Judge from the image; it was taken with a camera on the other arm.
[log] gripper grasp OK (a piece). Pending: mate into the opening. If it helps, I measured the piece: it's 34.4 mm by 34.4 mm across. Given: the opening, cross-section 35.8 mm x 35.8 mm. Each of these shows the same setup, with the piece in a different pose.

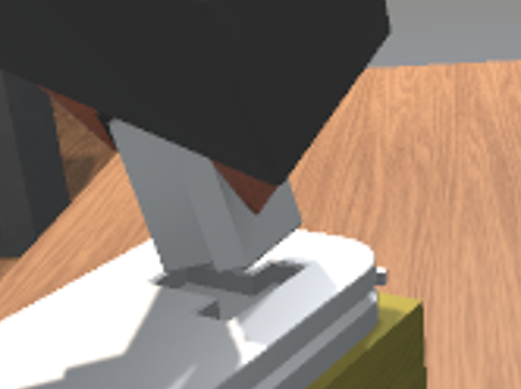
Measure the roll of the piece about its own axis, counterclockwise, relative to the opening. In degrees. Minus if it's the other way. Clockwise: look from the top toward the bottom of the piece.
9

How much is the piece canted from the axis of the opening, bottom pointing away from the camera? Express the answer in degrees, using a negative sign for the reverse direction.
-10

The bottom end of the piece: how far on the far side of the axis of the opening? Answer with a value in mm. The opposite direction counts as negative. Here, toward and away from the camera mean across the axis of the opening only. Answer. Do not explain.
5
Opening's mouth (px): (216, 280)
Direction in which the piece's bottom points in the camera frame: [0.31, 0.92, 0.23]

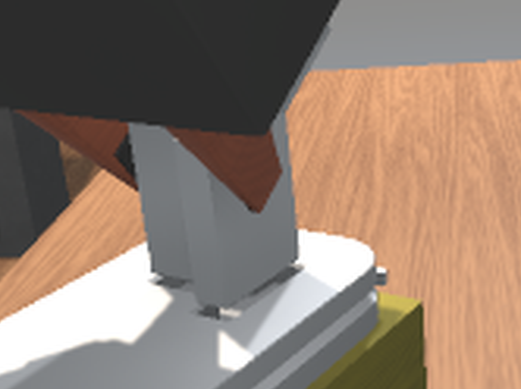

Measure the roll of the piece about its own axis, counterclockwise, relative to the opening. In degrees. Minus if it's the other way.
0

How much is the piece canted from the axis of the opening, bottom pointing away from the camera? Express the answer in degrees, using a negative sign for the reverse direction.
0

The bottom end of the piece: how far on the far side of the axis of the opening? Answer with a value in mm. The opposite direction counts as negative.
0
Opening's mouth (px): (216, 280)
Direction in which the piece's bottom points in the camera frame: [0.08, 0.92, 0.37]

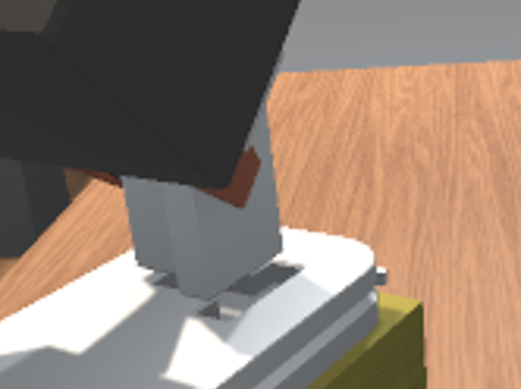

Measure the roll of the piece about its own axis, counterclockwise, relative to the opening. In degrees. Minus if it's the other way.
0

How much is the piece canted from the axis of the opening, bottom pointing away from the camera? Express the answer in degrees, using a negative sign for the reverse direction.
-1

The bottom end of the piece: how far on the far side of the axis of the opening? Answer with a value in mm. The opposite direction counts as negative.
5
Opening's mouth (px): (216, 280)
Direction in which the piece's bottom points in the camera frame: [0.09, 0.93, 0.36]

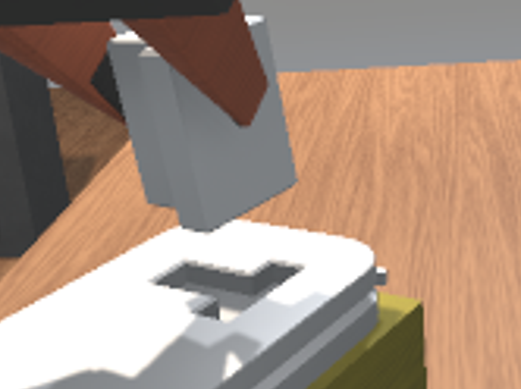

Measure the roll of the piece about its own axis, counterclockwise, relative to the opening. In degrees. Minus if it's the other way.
-7

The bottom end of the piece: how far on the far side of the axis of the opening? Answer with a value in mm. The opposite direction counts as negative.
-3
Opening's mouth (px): (216, 280)
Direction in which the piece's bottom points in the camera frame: [0.17, 0.91, 0.37]

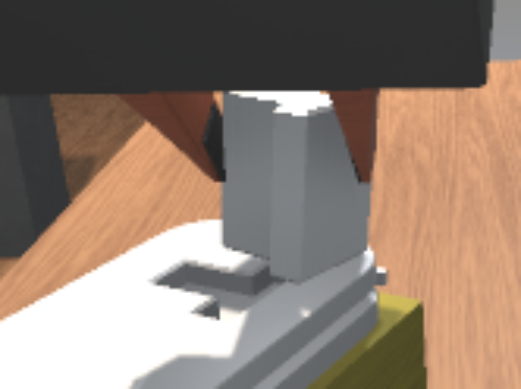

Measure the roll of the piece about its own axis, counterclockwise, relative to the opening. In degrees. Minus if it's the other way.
-1

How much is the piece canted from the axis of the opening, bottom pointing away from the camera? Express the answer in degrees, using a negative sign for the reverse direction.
-3

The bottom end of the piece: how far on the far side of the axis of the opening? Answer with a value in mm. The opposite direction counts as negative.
4
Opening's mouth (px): (216, 280)
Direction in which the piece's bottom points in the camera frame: [-0.05, 0.95, 0.31]

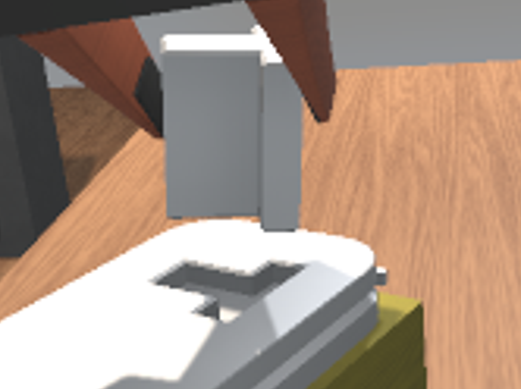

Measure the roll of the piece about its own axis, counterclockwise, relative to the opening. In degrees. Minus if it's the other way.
41

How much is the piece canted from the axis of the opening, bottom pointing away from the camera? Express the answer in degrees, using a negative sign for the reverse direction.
5

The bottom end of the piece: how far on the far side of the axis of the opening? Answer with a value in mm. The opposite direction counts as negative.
2
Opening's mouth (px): (216, 280)
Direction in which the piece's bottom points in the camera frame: [-0.04, 0.90, 0.43]

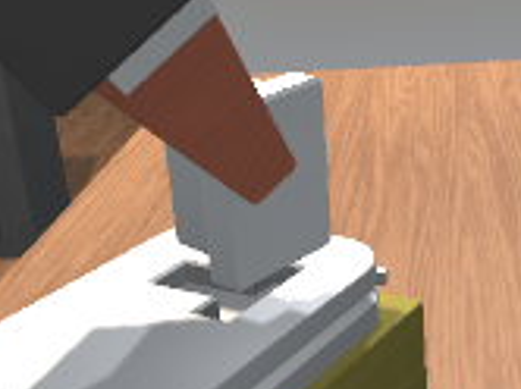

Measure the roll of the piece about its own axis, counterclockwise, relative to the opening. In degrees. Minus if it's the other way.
-9

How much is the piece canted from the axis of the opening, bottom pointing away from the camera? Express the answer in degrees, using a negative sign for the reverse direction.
3

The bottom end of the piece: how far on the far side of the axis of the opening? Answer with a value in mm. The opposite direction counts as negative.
-12
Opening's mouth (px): (216, 280)
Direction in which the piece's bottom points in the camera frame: [0.05, 0.91, 0.42]

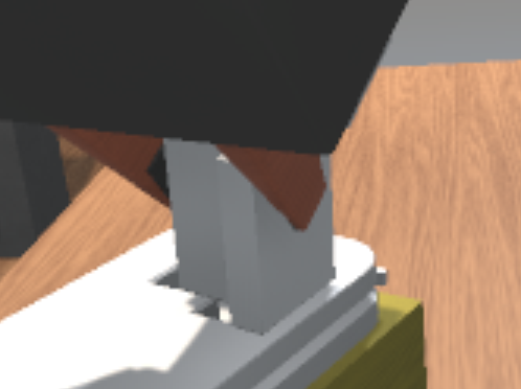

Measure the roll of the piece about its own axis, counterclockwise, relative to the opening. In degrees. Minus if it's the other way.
1

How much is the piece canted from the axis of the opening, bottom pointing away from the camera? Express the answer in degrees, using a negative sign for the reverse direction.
2

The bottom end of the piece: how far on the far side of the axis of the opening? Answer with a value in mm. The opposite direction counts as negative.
-14
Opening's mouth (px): (216, 280)
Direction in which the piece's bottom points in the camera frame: [0.04, 0.91, 0.40]
